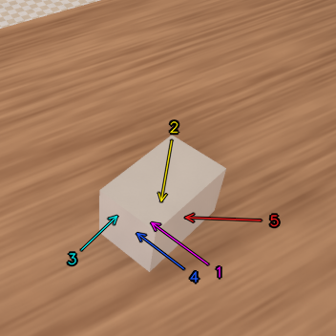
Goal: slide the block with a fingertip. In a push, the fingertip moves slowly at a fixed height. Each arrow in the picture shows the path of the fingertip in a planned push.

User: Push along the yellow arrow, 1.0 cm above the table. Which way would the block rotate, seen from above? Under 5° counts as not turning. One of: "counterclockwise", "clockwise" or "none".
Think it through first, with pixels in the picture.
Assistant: The push goes from [171, 140] to [161, 201].
In the picture, it goes mostly down.
The center of mass is at [161, 201]. Projected to the push's height, it's at [159, 209].
The push's line passes through the center of mass.
Pushing down, through the center of mass, slides it with almost no turn.
Answer: none
